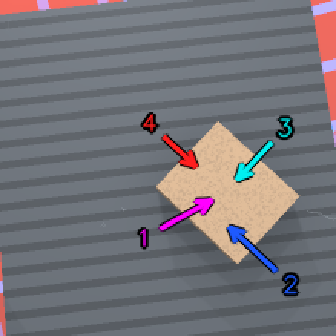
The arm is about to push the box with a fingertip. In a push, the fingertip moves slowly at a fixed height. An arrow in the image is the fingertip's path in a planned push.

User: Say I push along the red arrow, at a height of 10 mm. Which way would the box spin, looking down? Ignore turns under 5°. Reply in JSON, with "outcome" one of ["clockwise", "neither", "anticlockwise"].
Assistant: {"outcome": "neither"}
